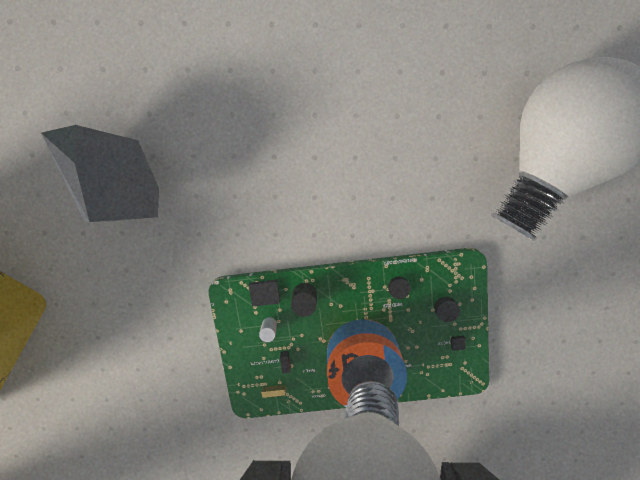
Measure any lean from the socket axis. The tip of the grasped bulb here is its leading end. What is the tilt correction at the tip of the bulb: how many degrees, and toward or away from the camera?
2° toward the camera

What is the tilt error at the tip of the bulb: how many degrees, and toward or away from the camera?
2° away from the camera

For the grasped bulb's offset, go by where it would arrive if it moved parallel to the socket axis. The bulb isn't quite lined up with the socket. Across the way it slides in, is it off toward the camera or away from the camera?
away

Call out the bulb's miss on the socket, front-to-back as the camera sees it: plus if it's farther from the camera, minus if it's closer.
+0.7 mm

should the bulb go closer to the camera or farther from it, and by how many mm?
closer to the camera, 0.7 mm

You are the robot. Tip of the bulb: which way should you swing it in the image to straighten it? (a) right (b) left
b
